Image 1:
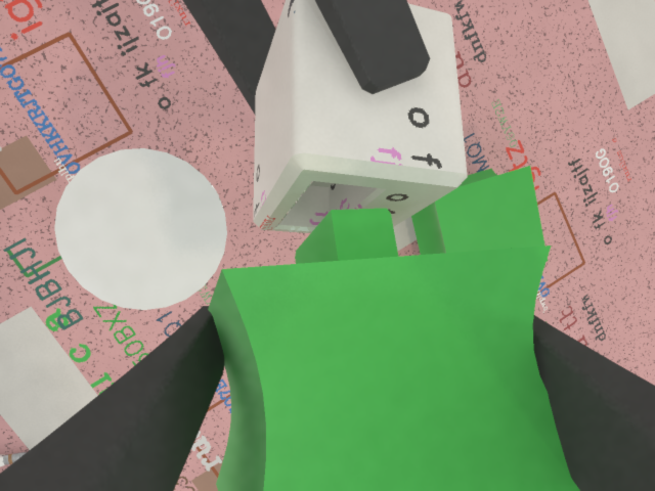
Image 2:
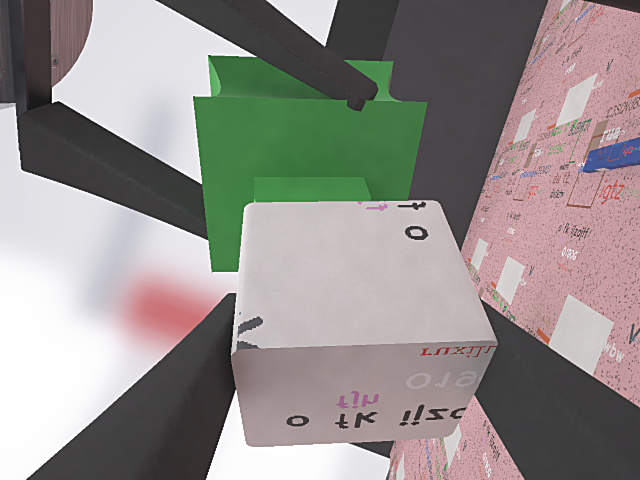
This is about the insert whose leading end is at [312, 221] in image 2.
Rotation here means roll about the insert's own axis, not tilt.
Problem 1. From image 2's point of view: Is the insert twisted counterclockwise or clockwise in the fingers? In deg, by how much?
17° counterclockwise

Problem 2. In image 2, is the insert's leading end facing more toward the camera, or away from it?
Toward

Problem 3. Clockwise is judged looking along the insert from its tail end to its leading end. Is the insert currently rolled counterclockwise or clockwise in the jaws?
Clockwise
